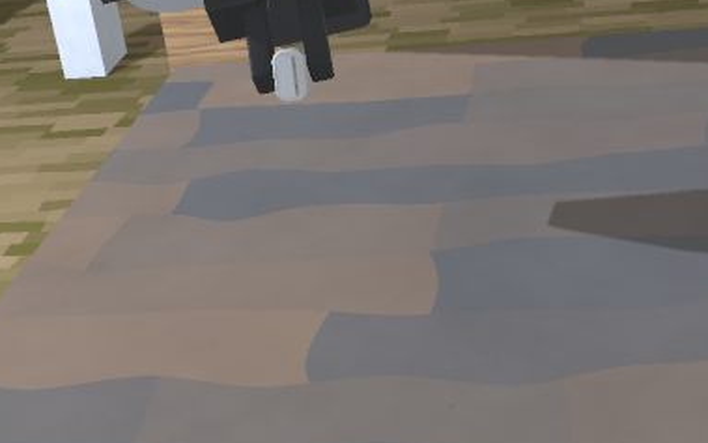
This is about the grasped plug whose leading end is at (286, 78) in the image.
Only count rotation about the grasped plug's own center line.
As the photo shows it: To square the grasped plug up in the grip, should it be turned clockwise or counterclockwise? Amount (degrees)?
Counterclockwise, 5.7°
